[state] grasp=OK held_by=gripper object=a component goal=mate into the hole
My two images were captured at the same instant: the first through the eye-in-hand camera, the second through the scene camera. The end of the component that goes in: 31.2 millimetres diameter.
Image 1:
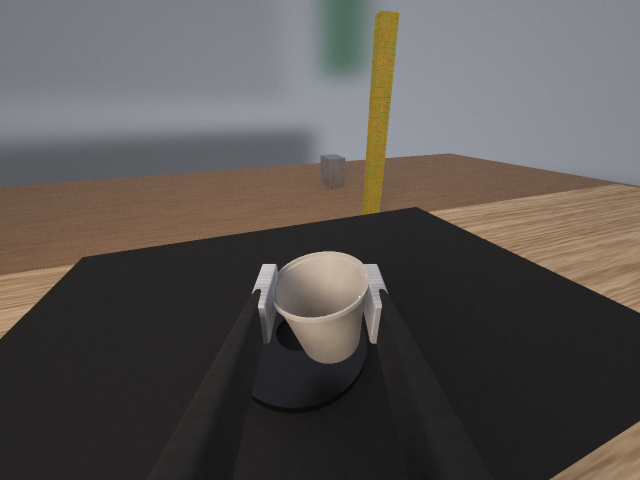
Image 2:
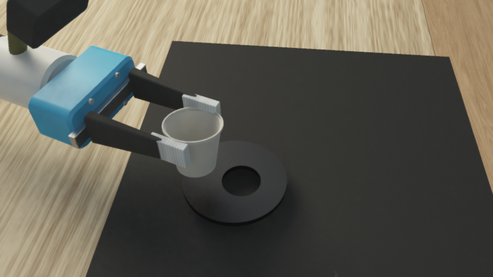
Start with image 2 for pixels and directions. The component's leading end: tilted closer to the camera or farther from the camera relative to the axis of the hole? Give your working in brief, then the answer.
Leading end at (196, 164)
30 mm back along its center line: (193, 134)
If it were straight, that would be at (193, 138)
The difference has a component of 4.4 px farther from the camera
At about 0.95 px/mm, that's 4.4 / 0.95 = 4.6 mm
Its upper end leans asin(4.6 / 30) = 9° that way, so its leading end points closer to the camera
Final answer: closer

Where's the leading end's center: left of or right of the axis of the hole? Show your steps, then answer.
Leading end at (196, 164), hole at (241, 180)
Gap along the axis ≈ 28.0 mm
Pushed straight in, it lands at (199, 185)
Its miss has a component of 42.5 px left
Scale that way ≈ 1.18 px/mm
Offset = 42.5 / 1.18 = 36.0 mm
Final answer: left

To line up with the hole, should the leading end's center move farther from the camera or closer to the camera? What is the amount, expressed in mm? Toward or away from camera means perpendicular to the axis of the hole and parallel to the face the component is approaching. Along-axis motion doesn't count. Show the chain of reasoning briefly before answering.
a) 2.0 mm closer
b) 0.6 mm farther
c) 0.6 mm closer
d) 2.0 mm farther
Image 2: leading end at (196, 164), hole at (241, 180)
Image 1: leading end at (330, 336), hole at (300, 330)
Let g be the gap along the axis, d the offset away from image 2's camera, and s the offset to the right in image 2
s ≈ -36.0 mm
In image 2 it looks 13.6 mm out along the axis: 0.62 g + 0.78 d + 0.06 s = 13.6
In image 1 it looks -4.6 mm out along the axis: 0.68 g - 0.29 d + 0.67 s = -4.6
Solving: g = 27.9 mm, d = -2.0 mm
Final answer: d

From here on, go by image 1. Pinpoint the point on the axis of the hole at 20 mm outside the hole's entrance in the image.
(298, 309)

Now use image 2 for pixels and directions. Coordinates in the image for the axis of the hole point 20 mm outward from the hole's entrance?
(241, 165)

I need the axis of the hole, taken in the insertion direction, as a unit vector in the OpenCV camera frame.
[0.00, 0.69, 0.73]

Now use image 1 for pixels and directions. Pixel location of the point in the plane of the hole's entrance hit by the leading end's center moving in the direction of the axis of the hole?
(330, 369)

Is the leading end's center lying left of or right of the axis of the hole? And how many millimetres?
right, 18.6 mm

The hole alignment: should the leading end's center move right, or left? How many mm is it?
left, 18.6 mm
